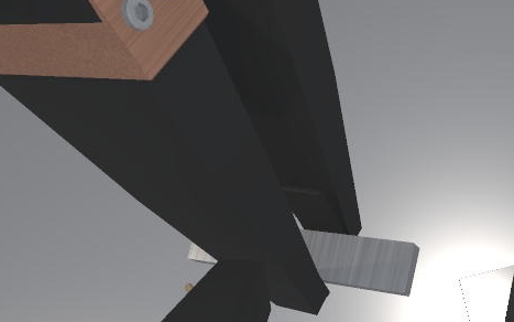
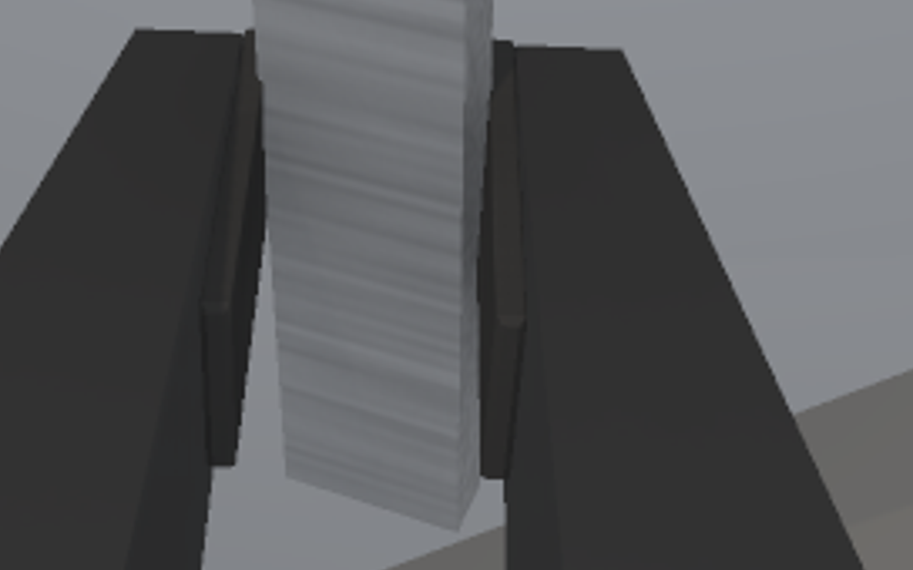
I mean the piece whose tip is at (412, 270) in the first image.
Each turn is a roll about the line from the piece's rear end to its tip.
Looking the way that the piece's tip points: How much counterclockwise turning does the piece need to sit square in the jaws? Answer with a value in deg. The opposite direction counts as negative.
21
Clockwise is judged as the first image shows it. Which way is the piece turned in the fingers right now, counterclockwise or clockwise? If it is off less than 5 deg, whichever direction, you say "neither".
Counterclockwise
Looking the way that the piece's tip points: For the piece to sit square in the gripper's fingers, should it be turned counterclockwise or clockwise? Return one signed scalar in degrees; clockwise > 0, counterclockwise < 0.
-21
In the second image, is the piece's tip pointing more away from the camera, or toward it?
Away
